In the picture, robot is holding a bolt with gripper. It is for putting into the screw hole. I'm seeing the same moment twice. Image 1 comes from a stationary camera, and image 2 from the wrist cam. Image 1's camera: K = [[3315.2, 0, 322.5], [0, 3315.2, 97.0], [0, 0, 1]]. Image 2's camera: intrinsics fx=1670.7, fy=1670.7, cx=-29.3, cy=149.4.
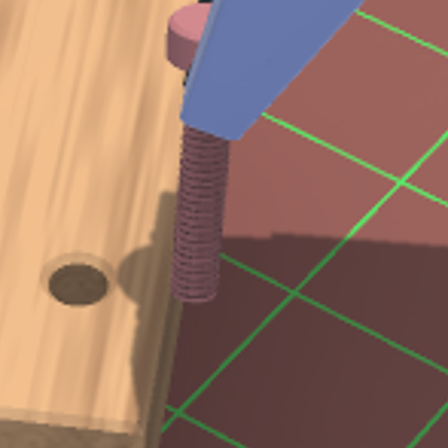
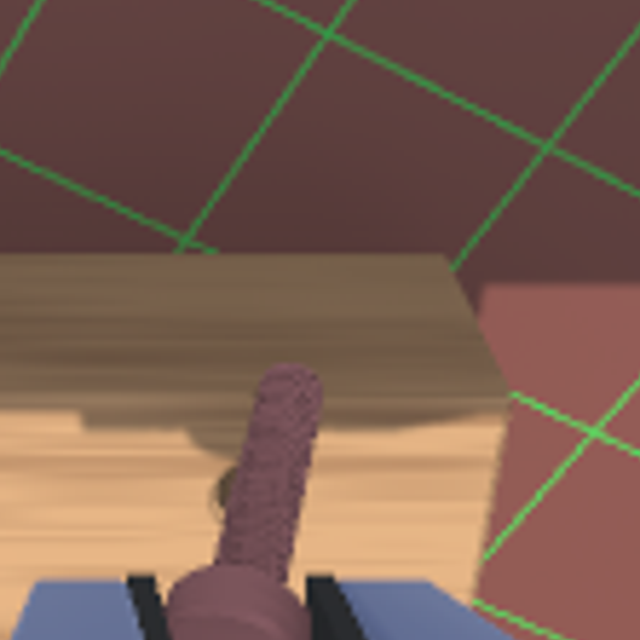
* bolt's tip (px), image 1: (193, 292)
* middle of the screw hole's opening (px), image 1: (78, 278)
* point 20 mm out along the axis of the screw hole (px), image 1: (82, 159)
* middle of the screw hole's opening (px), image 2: (256, 497)
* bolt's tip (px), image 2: (292, 387)
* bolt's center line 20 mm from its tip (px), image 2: (259, 527)
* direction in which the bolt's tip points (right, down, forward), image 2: [0.29, -0.45, 0.84]
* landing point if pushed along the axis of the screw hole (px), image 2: (288, 376)
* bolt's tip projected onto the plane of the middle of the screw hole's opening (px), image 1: (192, 302)

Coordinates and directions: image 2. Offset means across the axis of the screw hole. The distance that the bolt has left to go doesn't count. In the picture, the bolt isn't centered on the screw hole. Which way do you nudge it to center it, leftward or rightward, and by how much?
Leftward, 6 mm

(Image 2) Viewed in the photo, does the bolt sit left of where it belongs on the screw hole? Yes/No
No

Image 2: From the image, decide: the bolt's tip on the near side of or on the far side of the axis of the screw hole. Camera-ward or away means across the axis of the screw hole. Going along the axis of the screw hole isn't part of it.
near side

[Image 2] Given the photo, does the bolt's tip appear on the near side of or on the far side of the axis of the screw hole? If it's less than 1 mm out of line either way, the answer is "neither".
near side

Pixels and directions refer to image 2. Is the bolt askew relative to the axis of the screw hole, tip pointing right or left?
right

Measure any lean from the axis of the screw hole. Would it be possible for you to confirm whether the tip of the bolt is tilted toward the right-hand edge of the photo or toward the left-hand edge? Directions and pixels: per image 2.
It is tilted toward the right-hand edge.

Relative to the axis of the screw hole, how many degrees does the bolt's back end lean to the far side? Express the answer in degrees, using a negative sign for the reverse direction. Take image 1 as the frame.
17

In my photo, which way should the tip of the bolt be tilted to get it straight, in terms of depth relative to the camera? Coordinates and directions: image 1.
Away from the camera
